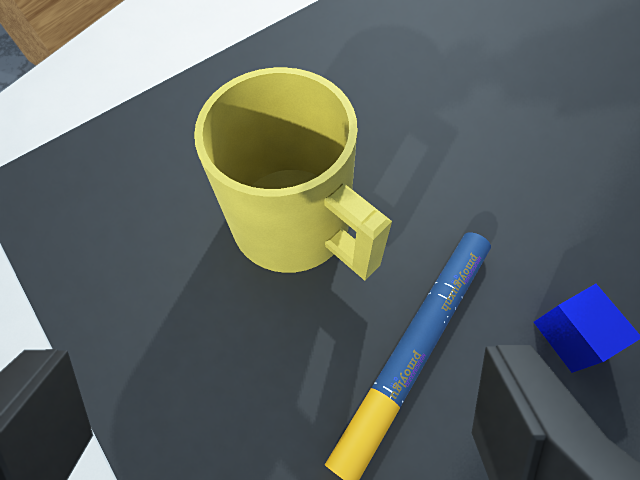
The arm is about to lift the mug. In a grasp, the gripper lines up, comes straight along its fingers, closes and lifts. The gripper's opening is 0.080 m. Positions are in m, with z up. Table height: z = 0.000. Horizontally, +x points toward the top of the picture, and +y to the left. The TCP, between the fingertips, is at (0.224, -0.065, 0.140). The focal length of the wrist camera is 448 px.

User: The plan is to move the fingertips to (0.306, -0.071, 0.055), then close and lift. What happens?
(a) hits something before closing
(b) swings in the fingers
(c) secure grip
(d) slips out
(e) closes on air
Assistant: c
